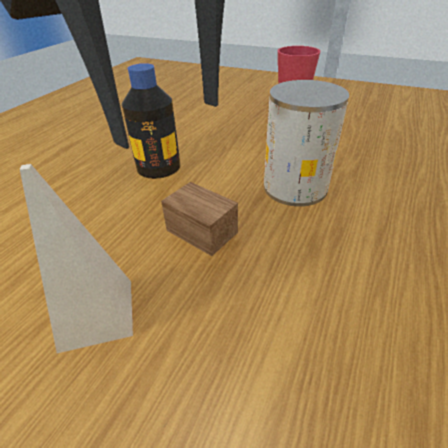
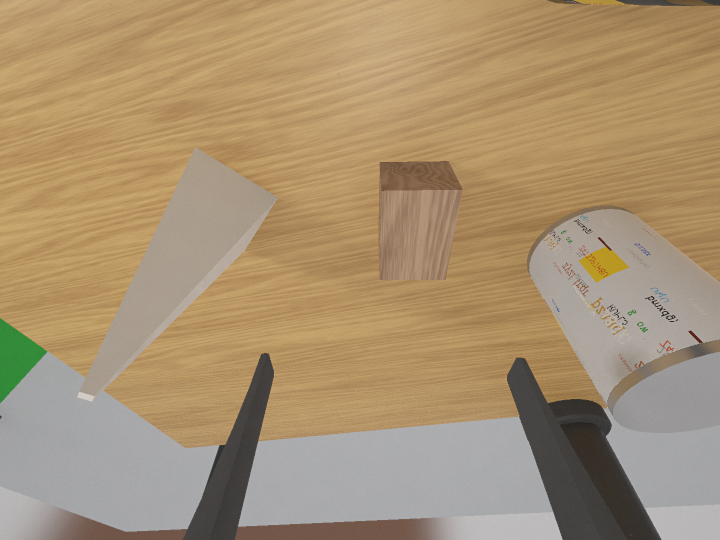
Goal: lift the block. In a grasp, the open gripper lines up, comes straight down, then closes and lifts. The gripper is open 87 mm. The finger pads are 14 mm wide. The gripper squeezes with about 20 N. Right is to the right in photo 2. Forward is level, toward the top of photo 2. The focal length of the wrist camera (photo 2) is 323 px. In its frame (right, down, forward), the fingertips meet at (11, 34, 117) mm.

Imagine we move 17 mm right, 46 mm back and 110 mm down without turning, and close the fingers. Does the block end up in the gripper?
No.
